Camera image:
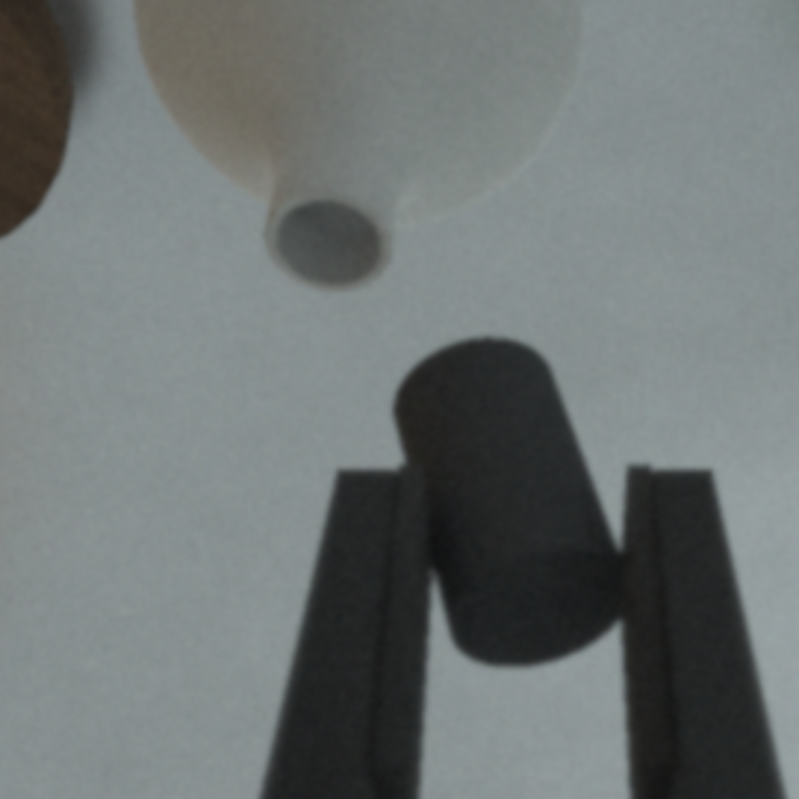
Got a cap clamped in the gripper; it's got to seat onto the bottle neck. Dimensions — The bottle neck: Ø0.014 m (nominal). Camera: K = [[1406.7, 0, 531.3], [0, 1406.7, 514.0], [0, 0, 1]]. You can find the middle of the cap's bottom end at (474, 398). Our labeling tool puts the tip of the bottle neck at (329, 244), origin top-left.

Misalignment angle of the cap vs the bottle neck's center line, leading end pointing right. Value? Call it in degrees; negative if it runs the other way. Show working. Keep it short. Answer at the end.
Leading end at (474, 398)
20 mm back along its center line: (517, 537)
If it were straight, that would be at (468, 540)
The difference has a component of 48.8 px right
At about 10.14 px/mm, that's 48.8 / 10.14 = 4.8 mm
Its rear end leans asin(4.8 / 20) = 14° that way, so its leading end points left
Answer: -14
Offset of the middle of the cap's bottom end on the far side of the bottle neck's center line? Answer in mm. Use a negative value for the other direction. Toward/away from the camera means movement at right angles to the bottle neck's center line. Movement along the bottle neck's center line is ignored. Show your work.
Leading end at (474, 398), bottle neck at (329, 244)
Gap along the axis ≈ 12.9 mm
Pushed straight on, it lands at (477, 319)
Its miss has a component of 58.5 px away from the camera
Scale that way ≈ 7.02 px/mm
Offset = 58.5 / 7.02 = 8.3 mm
Answer: 8.3
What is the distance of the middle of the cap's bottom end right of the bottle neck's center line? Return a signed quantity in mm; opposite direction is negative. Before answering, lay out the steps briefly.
Leading end at (474, 398), bottle neck at (329, 244)
Gap along the axis ≈ 12.9 mm
Pushed straight on, it lands at (477, 319)
Its miss has a component of 154.0 px right
Scale that way ≈ 9.09 px/mm
Offset = 154.0 / 9.09 = 16.9 mm
Answer: 16.9
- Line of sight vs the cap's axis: 46 degrees
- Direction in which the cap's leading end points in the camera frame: [-0.24, -0.74, 0.63]
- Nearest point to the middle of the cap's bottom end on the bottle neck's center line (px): (317, 323)
